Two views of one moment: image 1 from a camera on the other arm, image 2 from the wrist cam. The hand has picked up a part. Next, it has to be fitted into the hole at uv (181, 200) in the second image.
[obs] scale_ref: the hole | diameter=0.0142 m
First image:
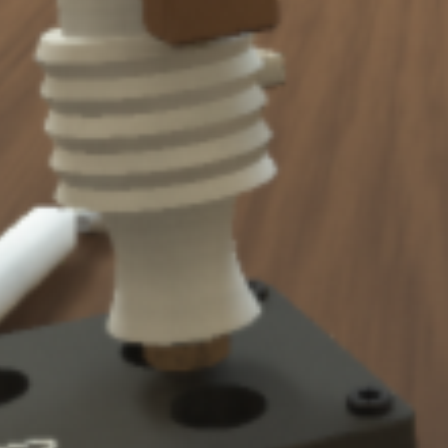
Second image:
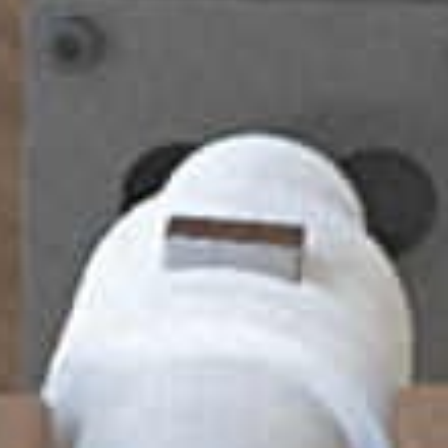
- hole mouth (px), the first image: [165, 348]
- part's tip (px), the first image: [188, 356]
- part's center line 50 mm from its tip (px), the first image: [144, 23]
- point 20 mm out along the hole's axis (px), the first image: [154, 225]
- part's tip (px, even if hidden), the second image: [265, 208]
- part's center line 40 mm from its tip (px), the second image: [228, 412]
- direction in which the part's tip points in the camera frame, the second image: [0.12, -0.24, 0.96]
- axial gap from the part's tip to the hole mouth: 2 mm
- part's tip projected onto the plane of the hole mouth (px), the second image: [264, 198]
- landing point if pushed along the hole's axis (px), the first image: [190, 371]
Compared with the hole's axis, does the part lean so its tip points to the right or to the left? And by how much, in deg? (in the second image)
right, 7 degrees
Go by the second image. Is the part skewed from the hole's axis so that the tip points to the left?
no
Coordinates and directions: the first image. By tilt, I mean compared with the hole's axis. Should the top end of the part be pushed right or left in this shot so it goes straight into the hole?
Right.
